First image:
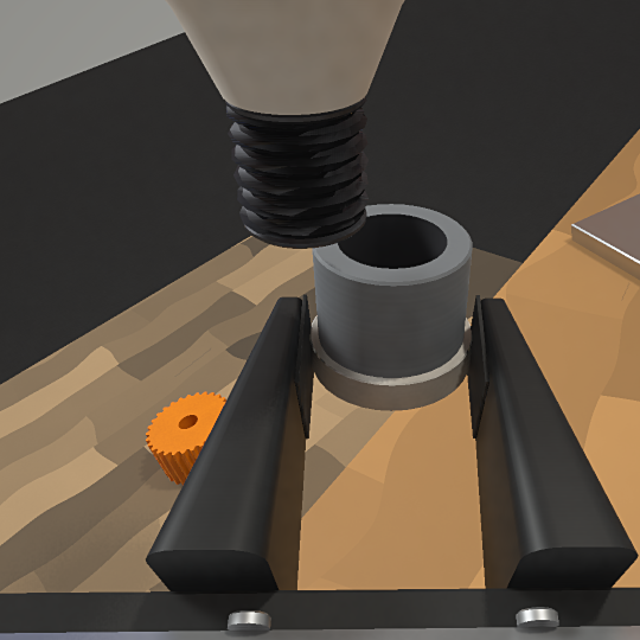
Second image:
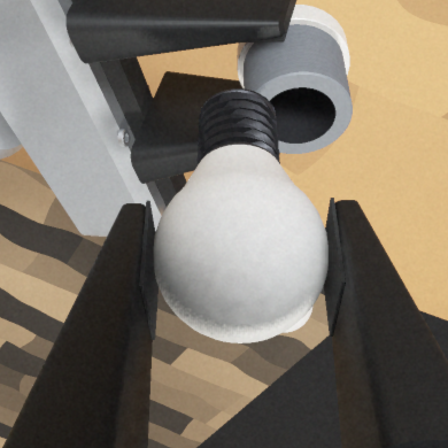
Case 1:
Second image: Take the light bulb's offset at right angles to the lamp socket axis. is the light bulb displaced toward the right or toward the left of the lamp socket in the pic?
toward the left

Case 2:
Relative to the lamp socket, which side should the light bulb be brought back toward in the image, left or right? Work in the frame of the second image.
Right

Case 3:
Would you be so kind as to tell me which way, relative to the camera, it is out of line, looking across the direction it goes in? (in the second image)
Toward the camera
